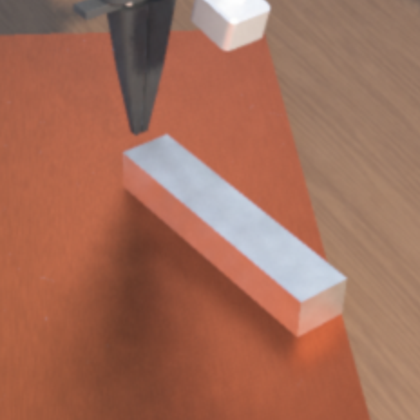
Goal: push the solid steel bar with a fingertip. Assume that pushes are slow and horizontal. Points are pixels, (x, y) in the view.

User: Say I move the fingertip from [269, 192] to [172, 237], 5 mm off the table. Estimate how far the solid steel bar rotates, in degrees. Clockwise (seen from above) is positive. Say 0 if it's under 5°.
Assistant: -31
